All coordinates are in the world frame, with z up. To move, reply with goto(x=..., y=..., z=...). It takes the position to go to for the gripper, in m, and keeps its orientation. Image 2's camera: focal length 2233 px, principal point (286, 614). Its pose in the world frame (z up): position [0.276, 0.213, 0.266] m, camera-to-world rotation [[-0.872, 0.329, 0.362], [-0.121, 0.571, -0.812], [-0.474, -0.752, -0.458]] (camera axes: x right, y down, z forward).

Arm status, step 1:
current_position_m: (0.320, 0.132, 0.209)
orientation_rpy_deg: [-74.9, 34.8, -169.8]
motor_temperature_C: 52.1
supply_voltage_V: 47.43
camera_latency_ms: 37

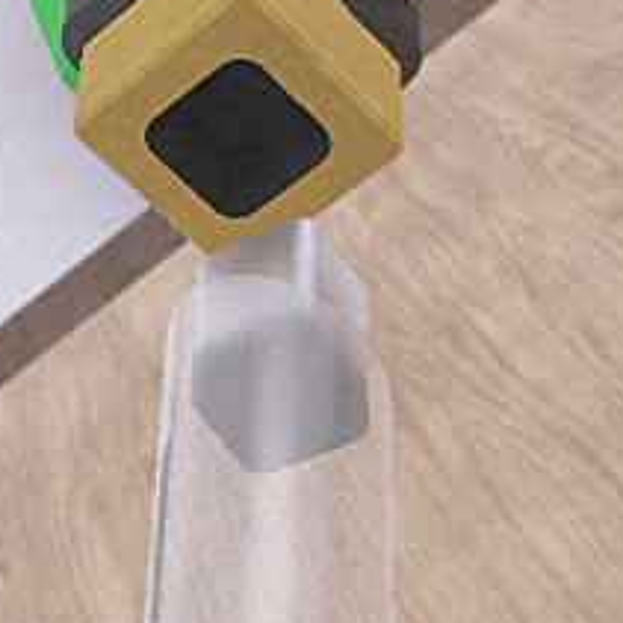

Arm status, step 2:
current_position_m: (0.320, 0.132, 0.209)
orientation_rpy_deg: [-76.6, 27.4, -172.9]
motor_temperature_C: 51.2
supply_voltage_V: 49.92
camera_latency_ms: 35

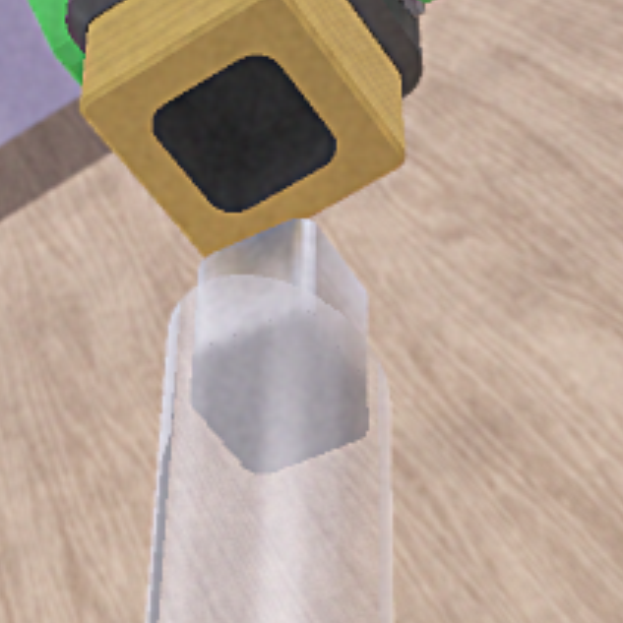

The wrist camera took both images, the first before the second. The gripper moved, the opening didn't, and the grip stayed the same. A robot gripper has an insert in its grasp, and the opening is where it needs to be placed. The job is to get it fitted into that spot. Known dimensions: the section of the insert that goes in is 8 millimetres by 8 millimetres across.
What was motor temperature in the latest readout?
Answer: 51.2 C
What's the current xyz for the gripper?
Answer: (0.320, 0.132, 0.209)
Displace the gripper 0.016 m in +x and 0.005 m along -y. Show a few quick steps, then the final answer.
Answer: Now at (0.320, 0.132, 0.209)
Move by (0.016, -0.005, 0.000)
x: 0.320 + 0.016 = 0.336
y: 0.132 - 0.005 = 0.127
z: 0.209 + 0.000 = 0.209
=> goto(x=0.336, y=0.127, z=0.209)
